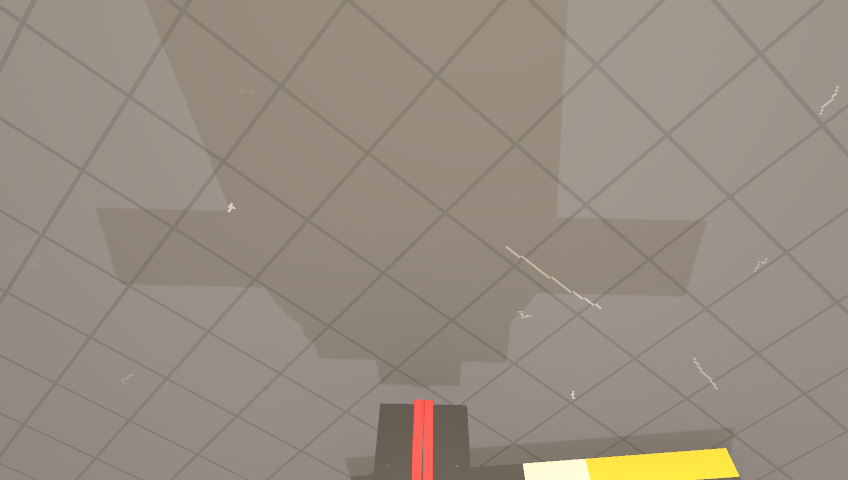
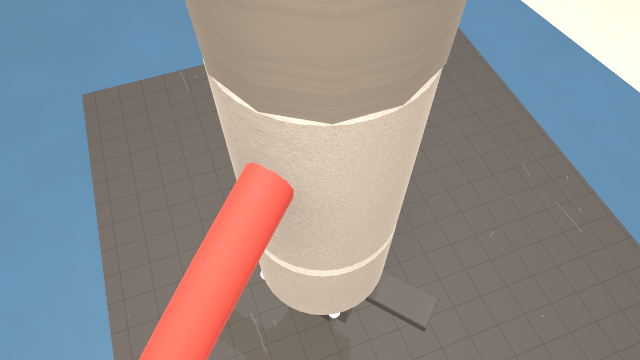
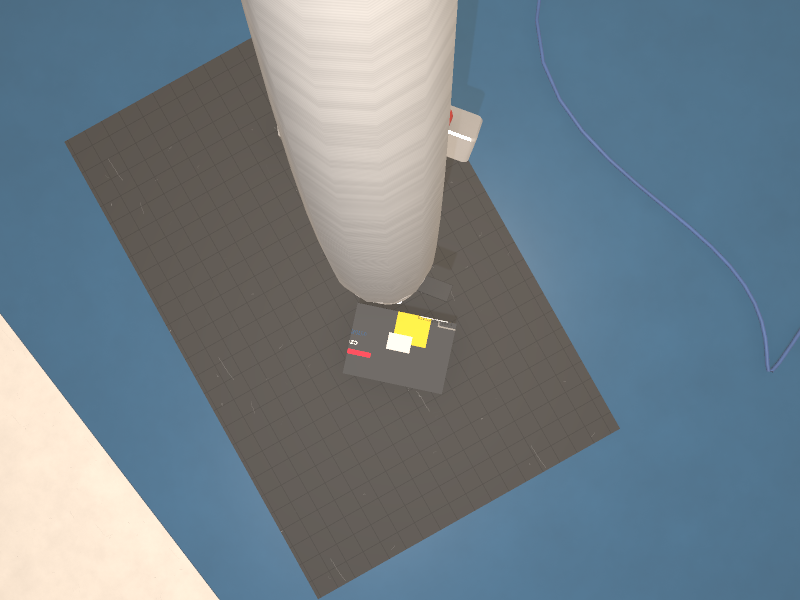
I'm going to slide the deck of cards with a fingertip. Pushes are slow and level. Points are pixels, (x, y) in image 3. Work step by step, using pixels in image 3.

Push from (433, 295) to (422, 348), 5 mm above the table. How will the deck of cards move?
Center of mass: (399, 347)
Looking along the push, its line passes 21 mm left of the center of mass.
Pushing on the left turns it clockwise.
Answer: It slides, and turns clockwise by about 25° (seen from above).
